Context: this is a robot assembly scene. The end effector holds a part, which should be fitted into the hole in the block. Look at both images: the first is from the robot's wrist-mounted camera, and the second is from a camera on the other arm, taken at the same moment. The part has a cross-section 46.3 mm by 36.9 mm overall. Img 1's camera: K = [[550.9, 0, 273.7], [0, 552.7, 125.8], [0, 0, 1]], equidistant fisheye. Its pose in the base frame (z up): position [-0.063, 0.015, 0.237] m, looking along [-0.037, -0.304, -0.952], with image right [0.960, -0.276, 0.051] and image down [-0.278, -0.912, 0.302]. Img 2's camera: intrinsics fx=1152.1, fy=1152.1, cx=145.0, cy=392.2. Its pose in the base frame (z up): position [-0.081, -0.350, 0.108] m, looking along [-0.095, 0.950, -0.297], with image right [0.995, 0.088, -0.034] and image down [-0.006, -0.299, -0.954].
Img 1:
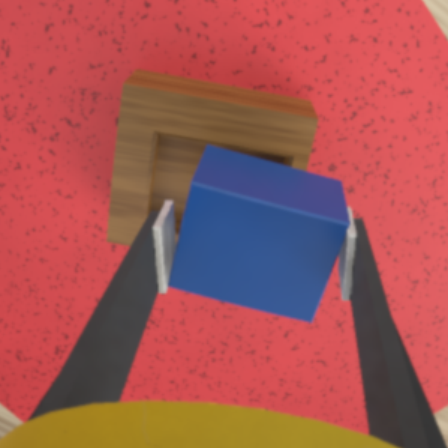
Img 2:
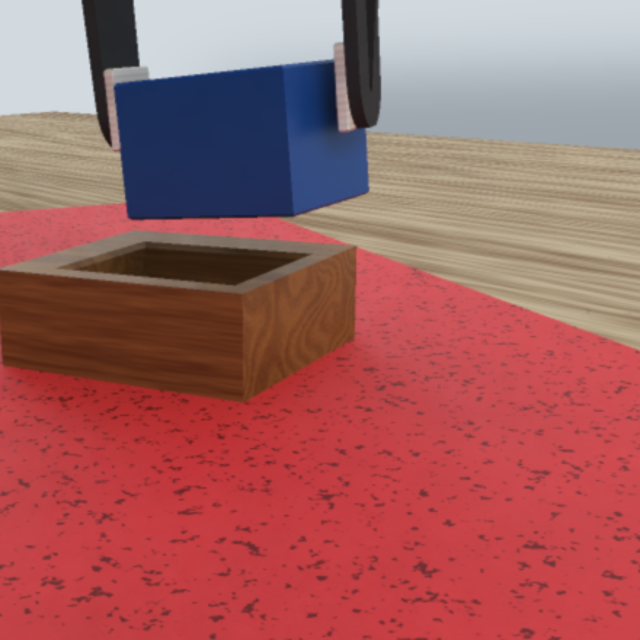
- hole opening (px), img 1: (214, 196)
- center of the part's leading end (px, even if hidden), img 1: (260, 210)
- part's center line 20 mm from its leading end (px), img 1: (257, 238)
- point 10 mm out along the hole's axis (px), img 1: (213, 207)
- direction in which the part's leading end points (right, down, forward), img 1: [0.03, -0.30, 0.95]
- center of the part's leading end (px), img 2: (248, 207)
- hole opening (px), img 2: (185, 261)
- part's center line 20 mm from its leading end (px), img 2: (241, 123)
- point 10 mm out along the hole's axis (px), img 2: (184, 221)
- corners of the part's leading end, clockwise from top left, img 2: (131, 220), (212, 199), (365, 194), (292, 217)
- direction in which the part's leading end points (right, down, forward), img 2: [0.11, 0.96, 0.26]
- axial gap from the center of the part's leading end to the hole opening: 14 mm
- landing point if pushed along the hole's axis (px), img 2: (249, 263)
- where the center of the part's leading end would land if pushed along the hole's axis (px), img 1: (259, 193)

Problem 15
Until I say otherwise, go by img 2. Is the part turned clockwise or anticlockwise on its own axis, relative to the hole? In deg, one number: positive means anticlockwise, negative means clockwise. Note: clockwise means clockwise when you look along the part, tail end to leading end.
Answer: -4

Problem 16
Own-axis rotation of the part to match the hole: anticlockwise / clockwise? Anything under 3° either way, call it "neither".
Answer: anticlockwise

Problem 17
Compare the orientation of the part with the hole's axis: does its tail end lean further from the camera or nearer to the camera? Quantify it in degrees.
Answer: 2° further

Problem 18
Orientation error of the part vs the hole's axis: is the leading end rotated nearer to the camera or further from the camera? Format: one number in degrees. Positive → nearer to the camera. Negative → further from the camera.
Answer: 2

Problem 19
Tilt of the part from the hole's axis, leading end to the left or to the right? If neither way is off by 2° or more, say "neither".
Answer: right

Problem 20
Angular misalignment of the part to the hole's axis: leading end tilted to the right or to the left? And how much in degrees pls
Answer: 4° right

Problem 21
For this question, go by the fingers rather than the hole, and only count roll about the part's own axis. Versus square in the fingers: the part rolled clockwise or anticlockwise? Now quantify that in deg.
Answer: 14° clockwise

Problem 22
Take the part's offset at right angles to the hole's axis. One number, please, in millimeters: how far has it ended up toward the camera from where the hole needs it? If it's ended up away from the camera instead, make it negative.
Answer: +4 mm

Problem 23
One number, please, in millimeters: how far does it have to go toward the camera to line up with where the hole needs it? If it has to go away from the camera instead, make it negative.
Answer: -4 mm

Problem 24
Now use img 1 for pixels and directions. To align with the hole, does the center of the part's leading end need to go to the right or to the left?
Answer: left

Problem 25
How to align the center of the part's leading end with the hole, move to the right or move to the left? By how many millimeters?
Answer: 16 mm left
